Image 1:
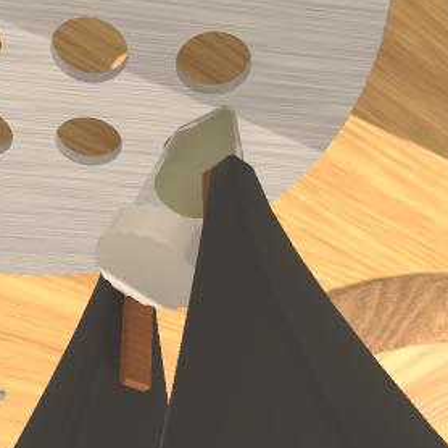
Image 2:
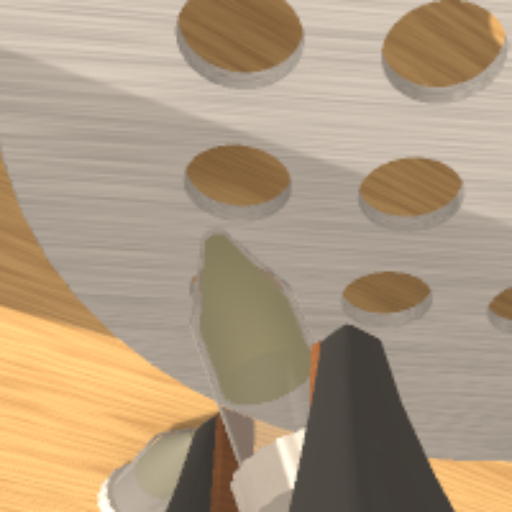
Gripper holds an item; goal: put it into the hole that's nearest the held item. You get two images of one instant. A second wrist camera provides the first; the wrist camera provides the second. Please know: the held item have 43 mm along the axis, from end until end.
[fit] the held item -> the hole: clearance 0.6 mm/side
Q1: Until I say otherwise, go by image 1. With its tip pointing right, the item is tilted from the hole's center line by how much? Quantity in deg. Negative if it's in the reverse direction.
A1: 20
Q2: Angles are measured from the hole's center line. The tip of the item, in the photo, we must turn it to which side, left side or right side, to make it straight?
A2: left
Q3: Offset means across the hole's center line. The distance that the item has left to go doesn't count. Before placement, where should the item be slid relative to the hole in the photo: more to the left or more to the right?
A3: It should be slid more to the left.
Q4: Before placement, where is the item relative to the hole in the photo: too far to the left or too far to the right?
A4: It's too far to the right.
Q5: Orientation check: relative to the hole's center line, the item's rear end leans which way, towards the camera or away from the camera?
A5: Towards
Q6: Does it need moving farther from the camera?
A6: No.
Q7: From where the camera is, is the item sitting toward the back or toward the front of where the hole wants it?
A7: back
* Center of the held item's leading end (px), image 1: (227, 112)
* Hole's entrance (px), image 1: (213, 64)
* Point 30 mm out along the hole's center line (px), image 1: (218, 172)
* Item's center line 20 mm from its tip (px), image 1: (193, 179)
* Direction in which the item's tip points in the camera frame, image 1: [0.35, -0.72, 0.60]
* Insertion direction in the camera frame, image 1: [0.00, -0.81, 0.58]
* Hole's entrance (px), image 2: (238, 185)
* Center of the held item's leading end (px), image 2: (213, 236)
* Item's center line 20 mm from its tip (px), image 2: (259, 354)
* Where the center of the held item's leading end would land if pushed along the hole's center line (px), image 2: (218, 173)
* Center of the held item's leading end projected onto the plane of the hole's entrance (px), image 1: (225, 74)
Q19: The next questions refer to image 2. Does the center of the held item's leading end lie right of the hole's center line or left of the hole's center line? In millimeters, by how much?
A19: 2.9 mm left
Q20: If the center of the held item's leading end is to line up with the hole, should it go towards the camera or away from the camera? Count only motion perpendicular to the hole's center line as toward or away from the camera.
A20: Away
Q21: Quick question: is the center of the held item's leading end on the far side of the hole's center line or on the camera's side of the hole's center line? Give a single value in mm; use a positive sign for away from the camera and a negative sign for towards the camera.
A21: -2.0
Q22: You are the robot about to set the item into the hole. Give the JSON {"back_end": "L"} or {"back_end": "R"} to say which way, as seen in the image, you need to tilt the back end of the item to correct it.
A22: {"back_end": "L"}
